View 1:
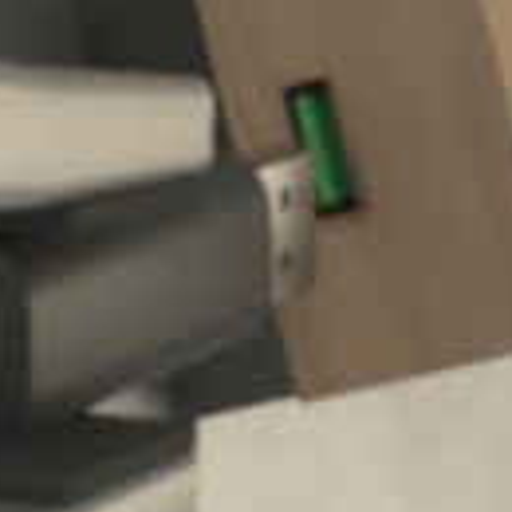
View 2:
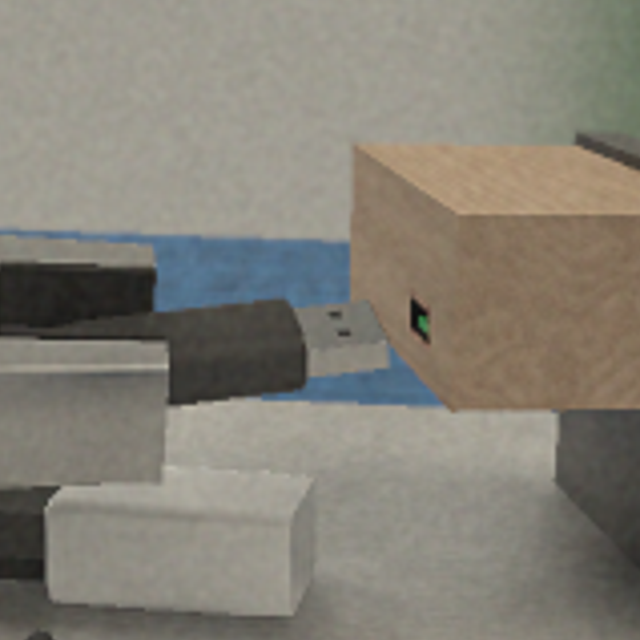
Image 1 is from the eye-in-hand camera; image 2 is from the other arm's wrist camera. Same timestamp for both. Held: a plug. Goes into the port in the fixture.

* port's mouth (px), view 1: [320, 148]
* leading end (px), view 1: [293, 214]
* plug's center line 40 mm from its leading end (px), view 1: [26, 322]
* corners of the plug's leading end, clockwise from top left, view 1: [269, 143], [316, 147], [317, 285], [271, 281]
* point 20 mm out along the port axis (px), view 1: [220, 170]
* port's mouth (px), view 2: [419, 320]
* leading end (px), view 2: [378, 333]
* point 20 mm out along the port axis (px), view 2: [282, 321]
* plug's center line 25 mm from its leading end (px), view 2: [204, 354]
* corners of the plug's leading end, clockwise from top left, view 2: [368, 298], [390, 340], [389, 368], [367, 326]
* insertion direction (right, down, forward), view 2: [0.98, -0.03, 0.20]
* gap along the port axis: 7 mm
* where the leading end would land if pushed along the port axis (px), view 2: [426, 332]
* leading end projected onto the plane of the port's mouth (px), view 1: [326, 205]
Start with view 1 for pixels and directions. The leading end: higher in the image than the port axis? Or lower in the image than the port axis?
lower
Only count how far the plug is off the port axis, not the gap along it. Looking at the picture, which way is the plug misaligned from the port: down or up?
Down
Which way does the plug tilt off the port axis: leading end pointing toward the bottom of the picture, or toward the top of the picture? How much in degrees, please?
up, 4°
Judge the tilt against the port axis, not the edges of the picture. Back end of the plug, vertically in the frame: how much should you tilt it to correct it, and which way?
4°, up
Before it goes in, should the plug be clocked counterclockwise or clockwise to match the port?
counterclockwise
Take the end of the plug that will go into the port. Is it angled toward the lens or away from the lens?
Toward the lens
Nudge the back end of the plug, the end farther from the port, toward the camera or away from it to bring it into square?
Toward the camera
